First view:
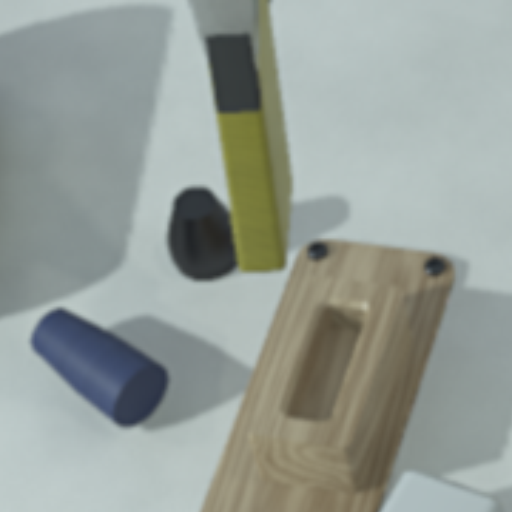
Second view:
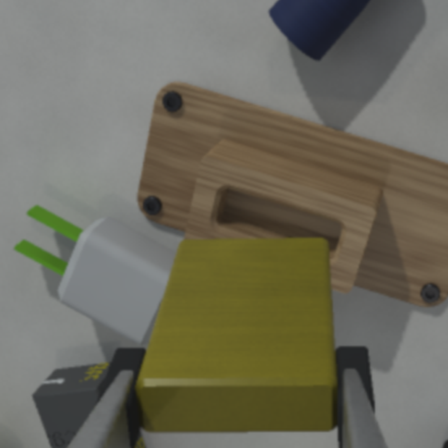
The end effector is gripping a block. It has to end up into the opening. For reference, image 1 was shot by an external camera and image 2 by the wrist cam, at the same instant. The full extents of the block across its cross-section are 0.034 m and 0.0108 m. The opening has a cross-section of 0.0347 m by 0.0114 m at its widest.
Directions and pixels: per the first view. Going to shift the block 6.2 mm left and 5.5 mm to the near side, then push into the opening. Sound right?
Not yet. That move goes the wrong way. Swing the block's tail end 4° left and 9° to the near side, pivoting on its tip. Twist it 15° clockwise, as seen from its tail end. Shift the block 6.2 mm right and 5.5 mm to the near side. Then push it straight in.
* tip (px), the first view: (267, 227)
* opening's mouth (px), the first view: (326, 358)
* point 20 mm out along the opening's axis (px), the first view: (314, 308)
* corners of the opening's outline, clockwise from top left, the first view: (323, 300), (368, 306), (328, 419), (283, 412)
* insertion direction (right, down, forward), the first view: [0.05, 0.66, 0.75]
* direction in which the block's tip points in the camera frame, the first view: [0.02, 0.78, 0.62]
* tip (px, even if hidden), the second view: (254, 259)
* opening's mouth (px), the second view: (277, 226)
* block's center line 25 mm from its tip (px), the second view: (248, 305)
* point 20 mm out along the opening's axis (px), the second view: (261, 250)
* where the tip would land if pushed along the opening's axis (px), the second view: (291, 201)
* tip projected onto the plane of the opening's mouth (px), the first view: (297, 348)
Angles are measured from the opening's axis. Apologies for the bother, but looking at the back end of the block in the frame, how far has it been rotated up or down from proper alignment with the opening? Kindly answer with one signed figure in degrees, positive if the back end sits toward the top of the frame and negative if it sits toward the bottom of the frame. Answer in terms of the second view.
-2°
